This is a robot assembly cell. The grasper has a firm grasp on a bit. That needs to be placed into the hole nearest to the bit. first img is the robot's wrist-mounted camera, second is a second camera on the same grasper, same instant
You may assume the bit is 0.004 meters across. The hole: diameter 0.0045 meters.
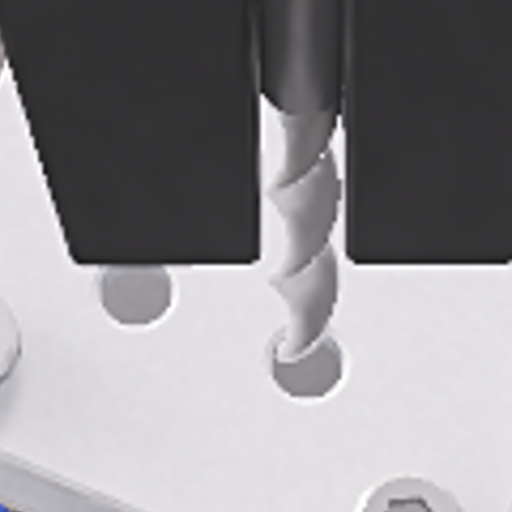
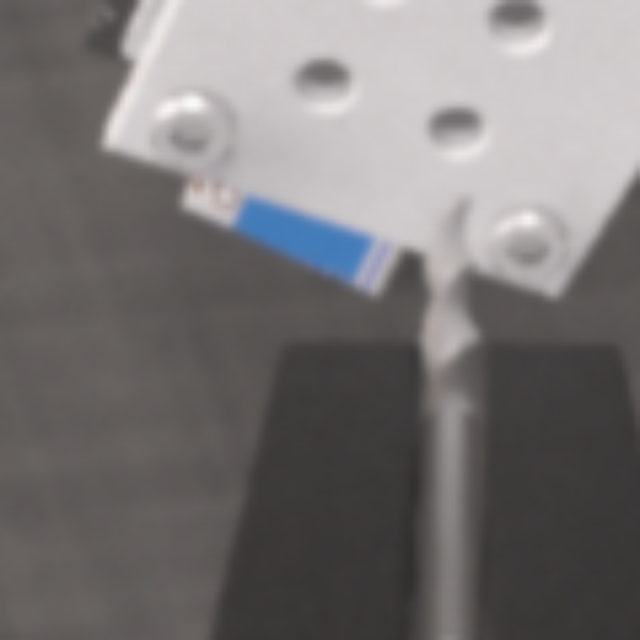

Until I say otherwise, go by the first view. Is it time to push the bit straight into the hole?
No. Tilt the bit's tail end 9° towards the camera, pivoting on its leading end. Move the bit 1.1 mm away from the camera. Then slide it straight in.
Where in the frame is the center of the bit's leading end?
[303, 339]
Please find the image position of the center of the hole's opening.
[307, 361]
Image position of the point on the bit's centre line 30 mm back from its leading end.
[301, 62]
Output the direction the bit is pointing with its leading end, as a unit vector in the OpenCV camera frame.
[-0.03, 0.38, 0.92]
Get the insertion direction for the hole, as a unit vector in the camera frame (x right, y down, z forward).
[-0.05, 0.23, 0.97]
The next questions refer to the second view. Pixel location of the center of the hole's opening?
[456, 132]
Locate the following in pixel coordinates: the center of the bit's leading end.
[453, 210]
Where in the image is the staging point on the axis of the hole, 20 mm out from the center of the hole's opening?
[459, 303]
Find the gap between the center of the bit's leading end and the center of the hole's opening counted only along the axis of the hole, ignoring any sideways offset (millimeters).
8.3 mm
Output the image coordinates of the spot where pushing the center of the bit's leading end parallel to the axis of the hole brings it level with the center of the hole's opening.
[452, 143]
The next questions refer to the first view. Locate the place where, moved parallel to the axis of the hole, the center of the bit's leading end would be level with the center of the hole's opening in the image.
[301, 378]
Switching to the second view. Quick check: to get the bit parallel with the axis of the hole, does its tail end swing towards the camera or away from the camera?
away
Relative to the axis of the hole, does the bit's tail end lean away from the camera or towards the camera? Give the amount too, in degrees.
towards, 9°
